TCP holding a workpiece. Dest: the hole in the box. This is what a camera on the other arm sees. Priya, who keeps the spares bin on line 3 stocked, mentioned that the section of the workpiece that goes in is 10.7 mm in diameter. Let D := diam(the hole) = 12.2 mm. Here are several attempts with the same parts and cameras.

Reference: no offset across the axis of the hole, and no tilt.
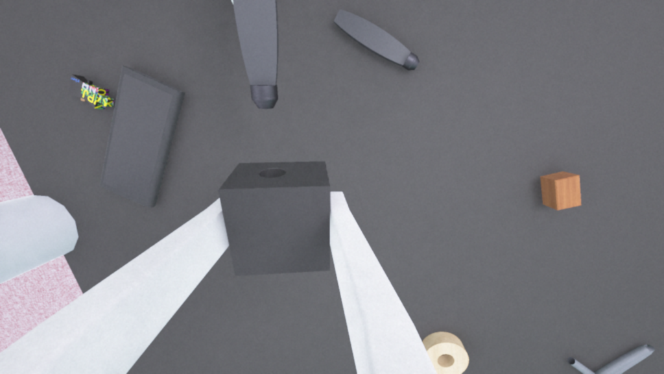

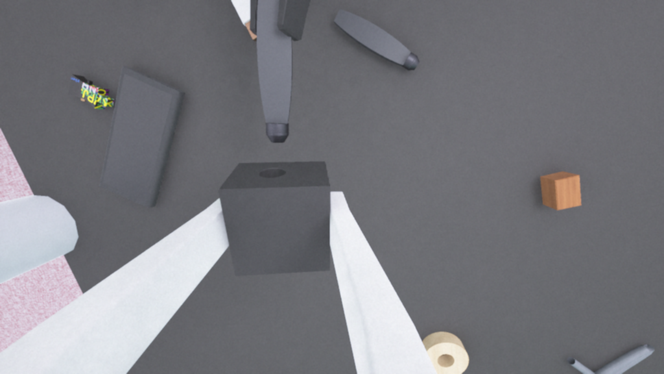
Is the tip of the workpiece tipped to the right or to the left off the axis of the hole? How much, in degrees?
left, 3°

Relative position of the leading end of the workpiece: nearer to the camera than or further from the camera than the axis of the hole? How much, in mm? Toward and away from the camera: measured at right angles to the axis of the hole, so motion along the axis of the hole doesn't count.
further, 9.4 mm

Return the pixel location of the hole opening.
[272, 172]

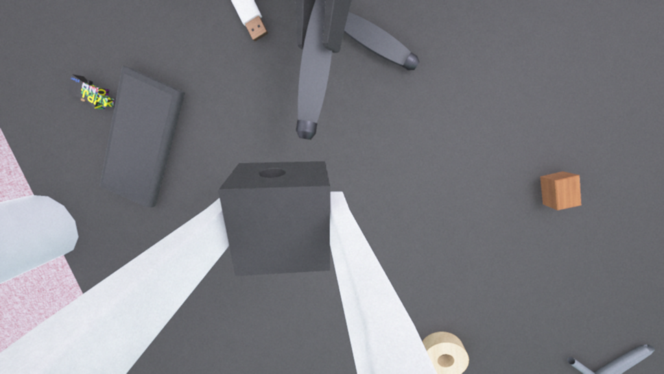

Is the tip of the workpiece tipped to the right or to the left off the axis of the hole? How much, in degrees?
left, 11°

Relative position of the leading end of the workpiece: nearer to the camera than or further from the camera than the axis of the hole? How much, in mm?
further, 20.2 mm

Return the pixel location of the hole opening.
[272, 172]

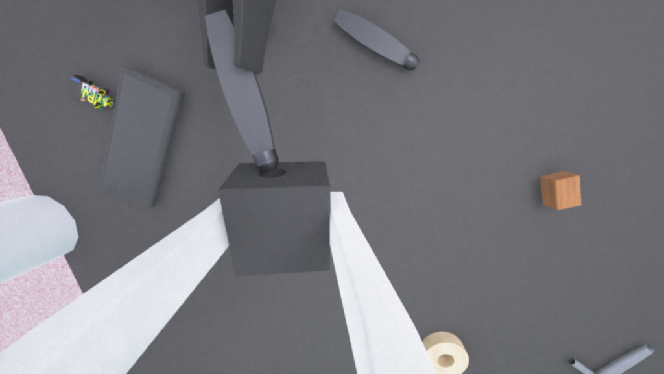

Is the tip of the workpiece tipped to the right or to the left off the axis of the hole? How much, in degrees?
right, 13°

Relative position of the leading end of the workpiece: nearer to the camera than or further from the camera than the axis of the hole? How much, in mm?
nearer, 1.2 mm

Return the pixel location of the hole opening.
[272, 172]

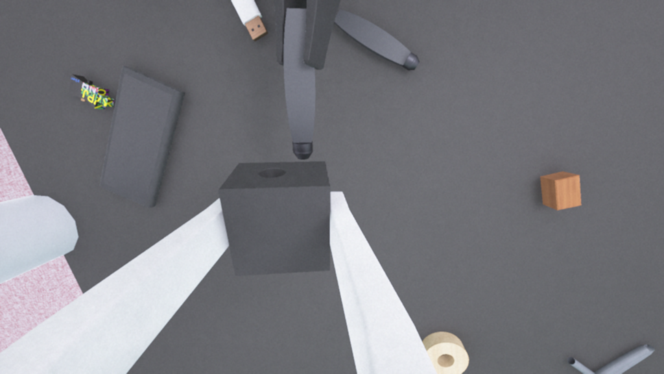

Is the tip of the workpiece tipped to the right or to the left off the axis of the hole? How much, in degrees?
0°

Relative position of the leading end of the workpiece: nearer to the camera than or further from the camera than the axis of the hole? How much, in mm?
further, 19.6 mm

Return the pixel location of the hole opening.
[272, 172]

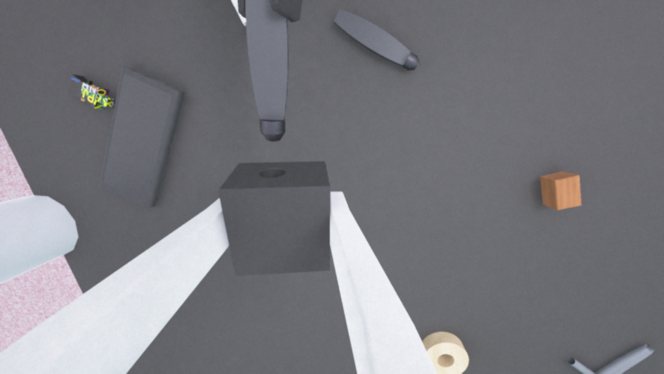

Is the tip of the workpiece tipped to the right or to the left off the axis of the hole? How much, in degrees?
left, 2°

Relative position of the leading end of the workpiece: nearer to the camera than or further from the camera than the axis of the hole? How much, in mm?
further, 0.3 mm

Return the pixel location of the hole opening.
[272, 172]

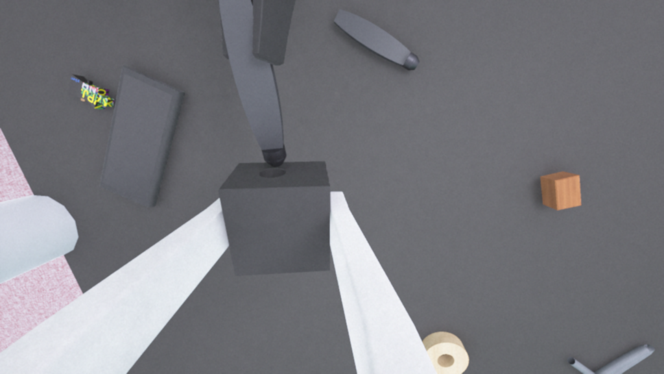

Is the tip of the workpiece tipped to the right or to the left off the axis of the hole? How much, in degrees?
right, 8°

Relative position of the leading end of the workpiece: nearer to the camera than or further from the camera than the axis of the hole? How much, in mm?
further, 5.8 mm

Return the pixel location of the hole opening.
[272, 172]

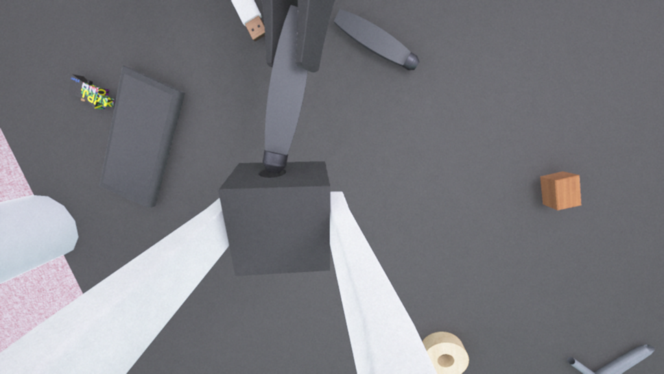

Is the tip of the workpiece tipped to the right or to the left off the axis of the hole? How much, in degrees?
left, 15°

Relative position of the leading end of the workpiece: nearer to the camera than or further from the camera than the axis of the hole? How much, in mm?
nearer, 1.5 mm

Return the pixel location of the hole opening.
[272, 172]
